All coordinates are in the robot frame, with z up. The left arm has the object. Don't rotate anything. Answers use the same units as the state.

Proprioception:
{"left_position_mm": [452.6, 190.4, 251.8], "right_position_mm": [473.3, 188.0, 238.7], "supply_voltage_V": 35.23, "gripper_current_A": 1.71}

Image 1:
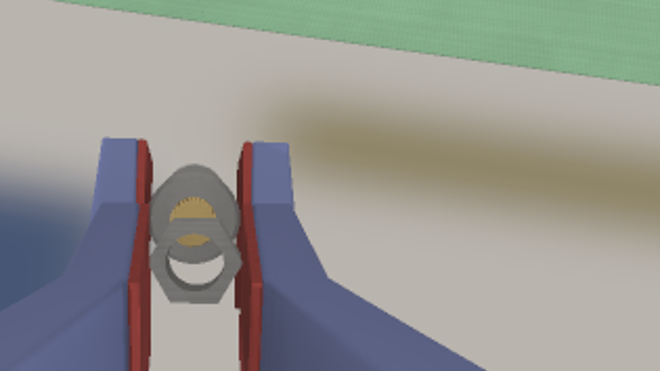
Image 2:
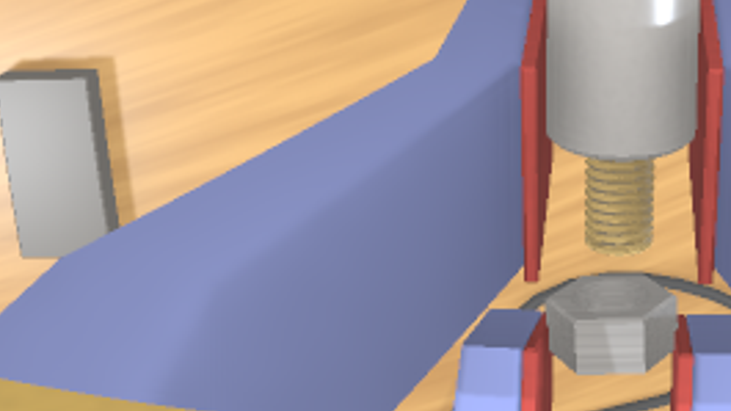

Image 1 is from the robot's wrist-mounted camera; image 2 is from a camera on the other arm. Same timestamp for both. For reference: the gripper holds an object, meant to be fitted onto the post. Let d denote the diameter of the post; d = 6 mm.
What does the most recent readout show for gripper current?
1.71 A
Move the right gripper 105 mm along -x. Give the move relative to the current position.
[-105.0, 0.0, 0.0]
